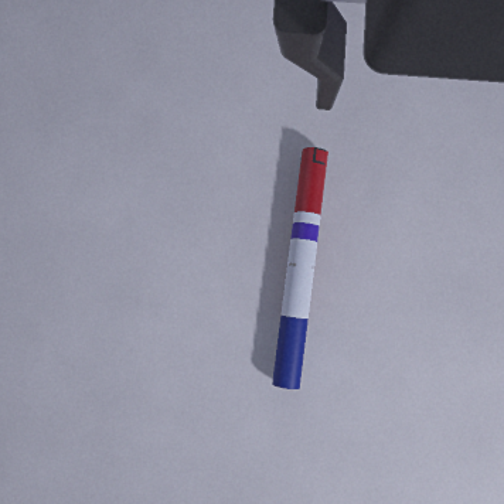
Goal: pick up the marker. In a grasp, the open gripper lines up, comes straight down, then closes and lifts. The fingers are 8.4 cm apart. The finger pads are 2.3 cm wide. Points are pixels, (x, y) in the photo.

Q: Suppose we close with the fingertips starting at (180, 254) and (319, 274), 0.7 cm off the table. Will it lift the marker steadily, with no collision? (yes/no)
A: yes
